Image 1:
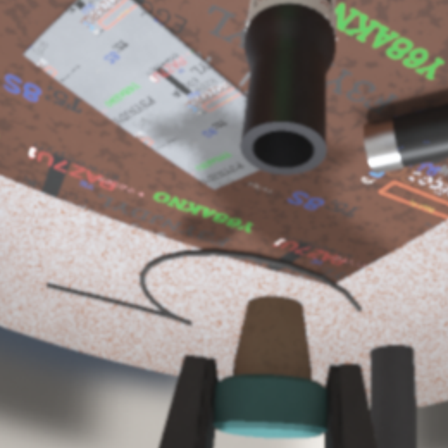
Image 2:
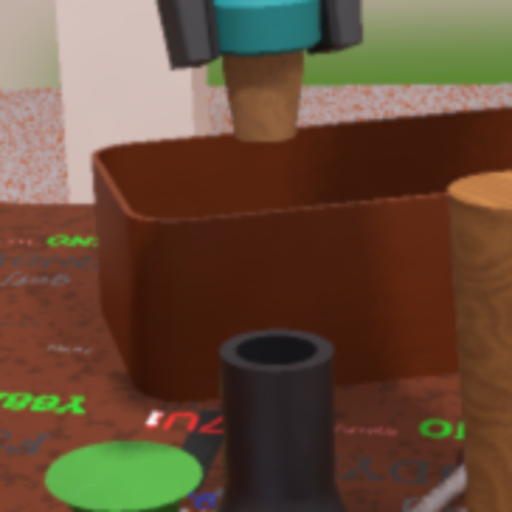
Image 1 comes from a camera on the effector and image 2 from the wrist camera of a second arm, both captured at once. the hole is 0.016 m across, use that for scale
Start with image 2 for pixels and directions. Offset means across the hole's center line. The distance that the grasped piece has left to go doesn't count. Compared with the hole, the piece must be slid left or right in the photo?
Right
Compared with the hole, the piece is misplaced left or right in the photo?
Left
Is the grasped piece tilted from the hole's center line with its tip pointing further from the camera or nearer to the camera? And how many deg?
0°
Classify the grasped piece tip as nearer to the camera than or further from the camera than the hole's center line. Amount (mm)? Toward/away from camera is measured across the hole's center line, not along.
2.6 mm further
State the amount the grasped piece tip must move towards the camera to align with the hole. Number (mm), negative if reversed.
2.6
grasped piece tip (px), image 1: [275, 305]
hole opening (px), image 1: [283, 150]
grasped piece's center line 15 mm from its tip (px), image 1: [272, 375]
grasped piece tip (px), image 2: [265, 134]
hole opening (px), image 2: [276, 349]
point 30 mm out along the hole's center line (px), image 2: [271, 202]
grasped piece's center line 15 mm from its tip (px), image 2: [262, 56]
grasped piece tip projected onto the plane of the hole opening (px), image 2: [272, 345]
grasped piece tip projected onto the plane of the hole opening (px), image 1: [284, 143]
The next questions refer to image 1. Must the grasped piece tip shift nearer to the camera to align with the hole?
no
